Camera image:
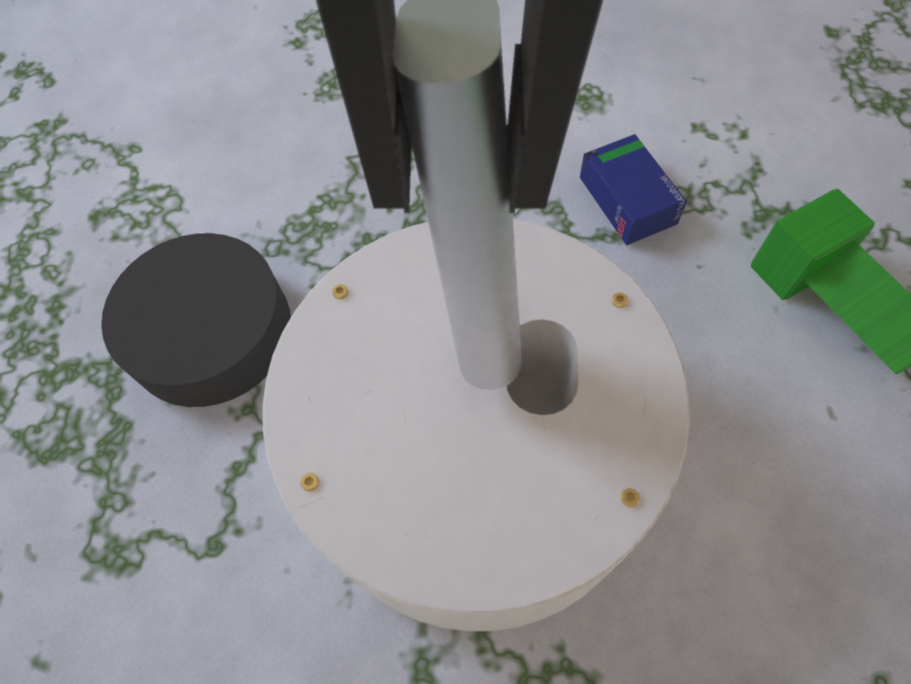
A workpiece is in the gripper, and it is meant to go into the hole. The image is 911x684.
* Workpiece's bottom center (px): (490, 347)
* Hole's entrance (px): (542, 365)
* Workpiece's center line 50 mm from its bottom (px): (470, 200)
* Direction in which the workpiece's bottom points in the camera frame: [0.11, 0.54, 0.83]

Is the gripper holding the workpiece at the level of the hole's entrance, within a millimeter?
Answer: No

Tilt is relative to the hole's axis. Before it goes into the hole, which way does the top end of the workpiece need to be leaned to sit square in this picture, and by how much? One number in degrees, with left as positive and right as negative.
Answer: -5°

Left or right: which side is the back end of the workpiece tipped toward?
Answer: Left

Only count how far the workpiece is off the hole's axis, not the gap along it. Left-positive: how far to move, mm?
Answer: -13 mm

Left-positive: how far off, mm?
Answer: 13 mm

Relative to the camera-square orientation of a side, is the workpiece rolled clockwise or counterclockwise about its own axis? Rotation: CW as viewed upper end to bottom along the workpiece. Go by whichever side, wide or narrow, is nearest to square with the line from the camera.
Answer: Clockwise

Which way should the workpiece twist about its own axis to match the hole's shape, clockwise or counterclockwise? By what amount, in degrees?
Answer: Clockwise, 3°

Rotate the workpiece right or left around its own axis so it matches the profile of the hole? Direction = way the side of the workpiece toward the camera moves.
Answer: Left

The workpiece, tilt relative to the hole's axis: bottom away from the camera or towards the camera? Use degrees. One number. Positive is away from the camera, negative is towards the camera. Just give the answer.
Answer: -6

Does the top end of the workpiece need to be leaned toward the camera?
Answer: Yes
